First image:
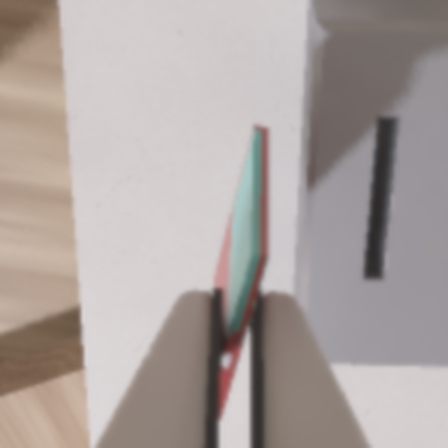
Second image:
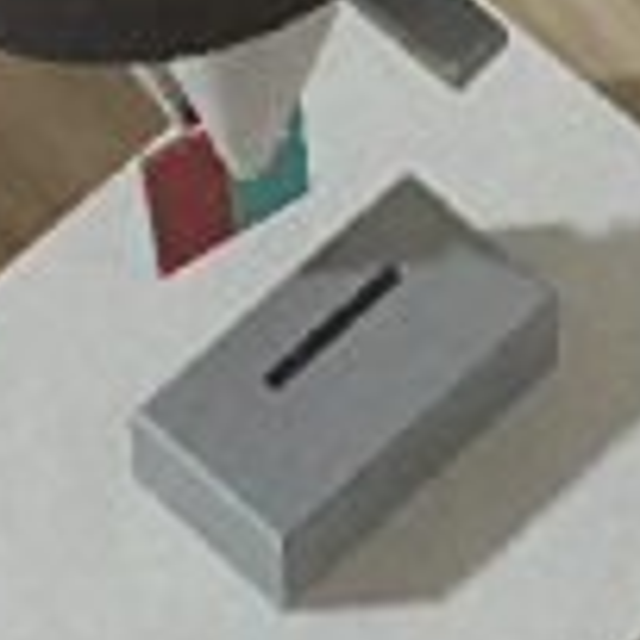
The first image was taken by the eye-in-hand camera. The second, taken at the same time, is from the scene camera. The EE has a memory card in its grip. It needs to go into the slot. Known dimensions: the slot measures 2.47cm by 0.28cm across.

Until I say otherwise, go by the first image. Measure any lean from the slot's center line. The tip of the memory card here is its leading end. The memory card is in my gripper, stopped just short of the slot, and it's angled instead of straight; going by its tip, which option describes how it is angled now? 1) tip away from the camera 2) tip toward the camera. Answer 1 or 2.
2
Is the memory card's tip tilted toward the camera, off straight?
Yes.
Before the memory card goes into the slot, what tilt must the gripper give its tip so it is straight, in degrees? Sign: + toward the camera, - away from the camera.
-3°
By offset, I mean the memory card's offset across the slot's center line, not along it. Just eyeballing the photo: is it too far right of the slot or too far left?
It's too far left.
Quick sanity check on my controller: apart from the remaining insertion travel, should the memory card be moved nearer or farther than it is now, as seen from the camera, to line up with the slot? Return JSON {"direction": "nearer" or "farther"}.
{"direction": "farther"}
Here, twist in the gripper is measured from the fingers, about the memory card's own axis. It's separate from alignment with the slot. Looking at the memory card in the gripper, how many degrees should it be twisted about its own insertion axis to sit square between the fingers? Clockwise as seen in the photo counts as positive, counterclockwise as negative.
-12°
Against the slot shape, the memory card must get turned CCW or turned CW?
CCW
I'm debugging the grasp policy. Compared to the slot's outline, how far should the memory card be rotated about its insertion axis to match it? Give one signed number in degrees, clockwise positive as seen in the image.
-12°
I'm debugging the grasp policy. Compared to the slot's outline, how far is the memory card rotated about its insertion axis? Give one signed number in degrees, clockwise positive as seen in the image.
12°
